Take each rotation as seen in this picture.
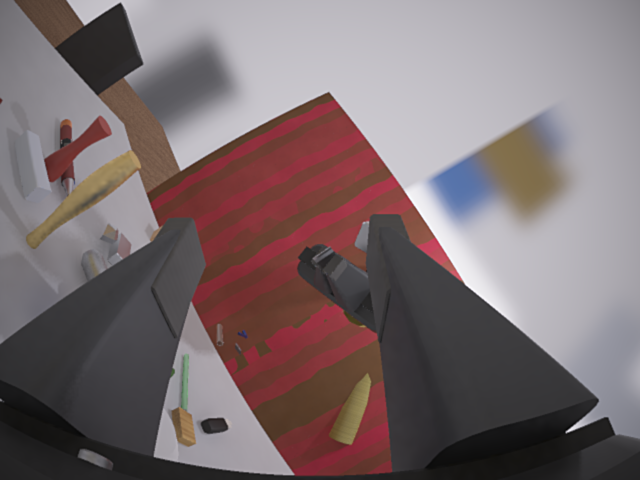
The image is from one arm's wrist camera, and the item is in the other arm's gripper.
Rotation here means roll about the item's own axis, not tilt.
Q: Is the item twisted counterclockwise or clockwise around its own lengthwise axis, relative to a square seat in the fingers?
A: Clockwise
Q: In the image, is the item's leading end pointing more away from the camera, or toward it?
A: Toward
